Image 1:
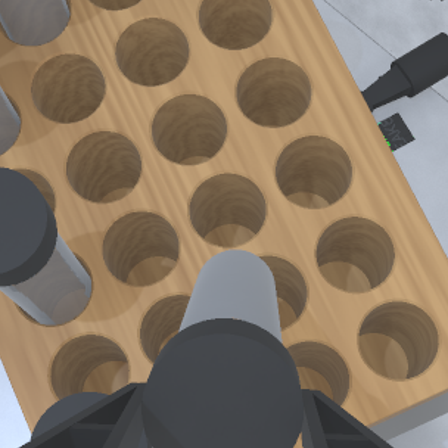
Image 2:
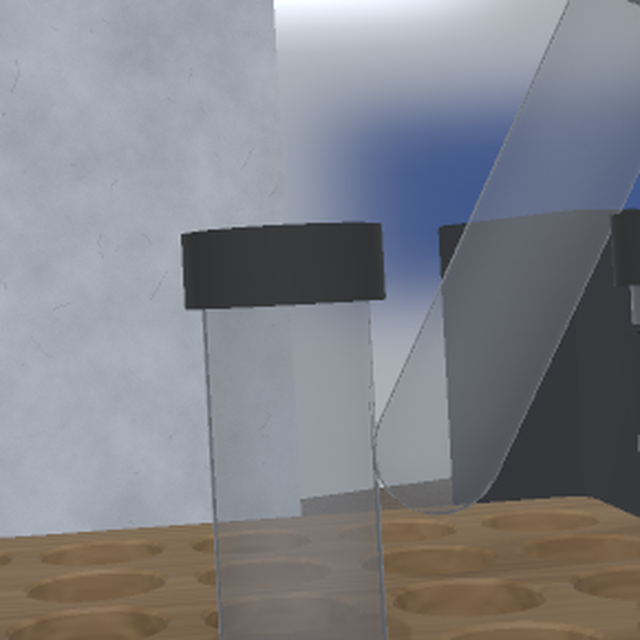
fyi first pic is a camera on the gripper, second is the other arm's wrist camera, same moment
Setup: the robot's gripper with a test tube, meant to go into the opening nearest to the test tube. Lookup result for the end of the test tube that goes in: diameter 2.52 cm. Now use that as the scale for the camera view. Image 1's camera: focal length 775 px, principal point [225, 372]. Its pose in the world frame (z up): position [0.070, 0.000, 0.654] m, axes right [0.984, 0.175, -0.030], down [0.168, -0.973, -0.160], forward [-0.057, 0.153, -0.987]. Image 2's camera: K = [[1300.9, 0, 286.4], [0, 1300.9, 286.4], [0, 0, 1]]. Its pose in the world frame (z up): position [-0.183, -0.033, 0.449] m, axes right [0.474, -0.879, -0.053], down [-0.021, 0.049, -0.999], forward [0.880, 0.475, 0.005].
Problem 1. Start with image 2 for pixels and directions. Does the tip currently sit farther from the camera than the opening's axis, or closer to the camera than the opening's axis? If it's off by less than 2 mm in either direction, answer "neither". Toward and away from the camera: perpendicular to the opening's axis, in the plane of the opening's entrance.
closer
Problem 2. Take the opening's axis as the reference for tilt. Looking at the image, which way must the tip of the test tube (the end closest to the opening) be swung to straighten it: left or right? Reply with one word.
right
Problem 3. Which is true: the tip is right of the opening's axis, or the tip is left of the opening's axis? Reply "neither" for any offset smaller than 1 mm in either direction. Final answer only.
left
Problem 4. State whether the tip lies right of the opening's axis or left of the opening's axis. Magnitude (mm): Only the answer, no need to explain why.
left, 2.9 mm
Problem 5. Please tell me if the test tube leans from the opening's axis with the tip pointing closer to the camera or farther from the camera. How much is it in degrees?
farther, 7°
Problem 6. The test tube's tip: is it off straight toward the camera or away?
Away, by 7°.
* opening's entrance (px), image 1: [267, 292]
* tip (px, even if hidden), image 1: [236, 281]
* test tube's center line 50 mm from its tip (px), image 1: [232, 319]
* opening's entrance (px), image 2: [428, 559]
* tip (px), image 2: [410, 505]
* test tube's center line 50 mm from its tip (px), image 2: [516, 275]
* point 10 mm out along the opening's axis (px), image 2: [425, 510]
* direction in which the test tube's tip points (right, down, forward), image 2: [-0.39, 0.91, 0.15]
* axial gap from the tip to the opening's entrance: 12.8 mm
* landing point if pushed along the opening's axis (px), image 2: [414, 570]
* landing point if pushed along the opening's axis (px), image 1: [236, 291]
